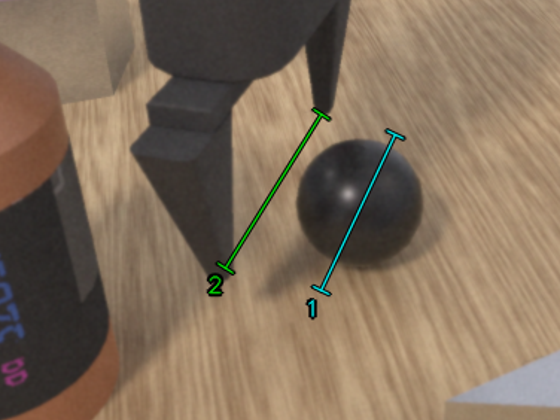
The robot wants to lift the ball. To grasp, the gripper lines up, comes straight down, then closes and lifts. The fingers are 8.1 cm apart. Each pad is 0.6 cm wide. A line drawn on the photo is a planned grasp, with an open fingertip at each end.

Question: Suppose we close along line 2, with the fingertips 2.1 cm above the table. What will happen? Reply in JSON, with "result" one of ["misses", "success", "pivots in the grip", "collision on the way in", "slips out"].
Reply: {"result": "misses"}
